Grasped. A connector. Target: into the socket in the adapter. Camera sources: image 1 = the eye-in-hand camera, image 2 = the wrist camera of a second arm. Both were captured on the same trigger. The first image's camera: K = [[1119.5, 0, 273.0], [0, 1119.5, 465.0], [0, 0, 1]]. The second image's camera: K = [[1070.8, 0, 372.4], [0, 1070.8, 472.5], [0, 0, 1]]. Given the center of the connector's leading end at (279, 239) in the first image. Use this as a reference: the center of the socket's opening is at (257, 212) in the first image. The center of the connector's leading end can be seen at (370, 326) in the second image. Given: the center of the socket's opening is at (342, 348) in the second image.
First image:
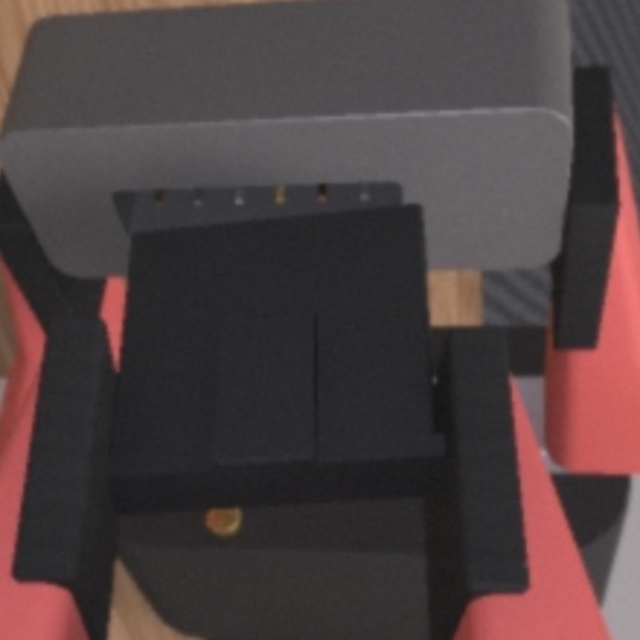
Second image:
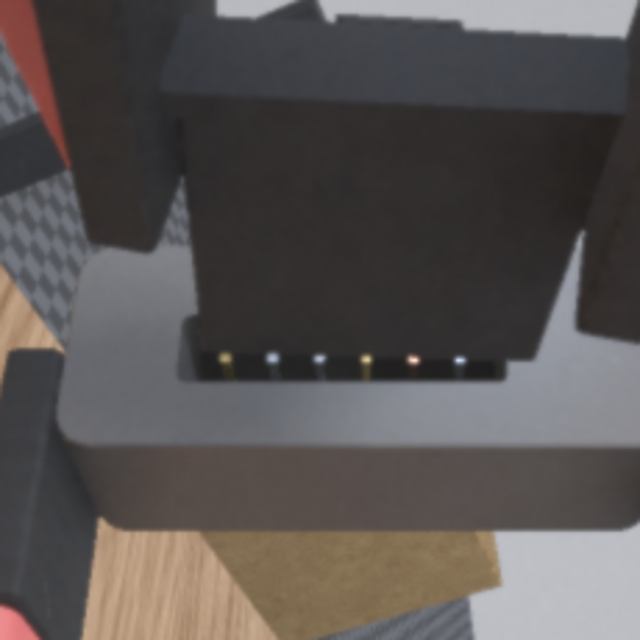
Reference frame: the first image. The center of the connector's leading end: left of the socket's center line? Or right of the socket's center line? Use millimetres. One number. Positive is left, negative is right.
-2
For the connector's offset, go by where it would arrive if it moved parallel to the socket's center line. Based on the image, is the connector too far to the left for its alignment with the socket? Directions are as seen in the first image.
No
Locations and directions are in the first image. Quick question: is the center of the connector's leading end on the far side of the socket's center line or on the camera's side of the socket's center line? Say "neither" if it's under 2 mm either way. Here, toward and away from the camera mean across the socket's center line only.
neither
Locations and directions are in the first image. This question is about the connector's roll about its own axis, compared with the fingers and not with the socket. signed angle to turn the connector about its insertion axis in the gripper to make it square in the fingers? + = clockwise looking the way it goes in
+11°
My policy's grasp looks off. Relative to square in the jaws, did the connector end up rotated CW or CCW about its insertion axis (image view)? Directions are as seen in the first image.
CCW
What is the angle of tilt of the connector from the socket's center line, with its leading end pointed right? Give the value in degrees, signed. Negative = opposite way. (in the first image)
-4
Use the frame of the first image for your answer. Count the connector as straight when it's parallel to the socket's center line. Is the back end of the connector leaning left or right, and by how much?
Right, 4°
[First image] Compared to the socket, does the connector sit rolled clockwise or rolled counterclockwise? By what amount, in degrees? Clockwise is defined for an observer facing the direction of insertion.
counterclockwise, 1°
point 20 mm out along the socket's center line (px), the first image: (234, 381)
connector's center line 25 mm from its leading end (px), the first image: (273, 462)
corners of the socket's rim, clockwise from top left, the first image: (108, 191), (401, 180), (405, 232), (128, 240)
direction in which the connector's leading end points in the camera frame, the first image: [0.02, -0.88, 0.48]
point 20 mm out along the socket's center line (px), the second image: (335, 182)
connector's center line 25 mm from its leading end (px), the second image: (398, 93)
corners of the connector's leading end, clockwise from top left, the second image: (205, 290), (529, 301), (536, 363), (200, 354)
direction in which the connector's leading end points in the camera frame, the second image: [-0.08, 0.49, 0.87]
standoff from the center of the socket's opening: 3 mm
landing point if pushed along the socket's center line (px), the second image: (370, 350)
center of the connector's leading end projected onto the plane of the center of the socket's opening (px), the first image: (282, 212)
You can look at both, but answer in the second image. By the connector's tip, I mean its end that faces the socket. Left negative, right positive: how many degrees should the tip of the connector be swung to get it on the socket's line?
4°
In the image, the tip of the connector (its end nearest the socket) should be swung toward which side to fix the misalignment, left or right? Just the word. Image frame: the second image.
right
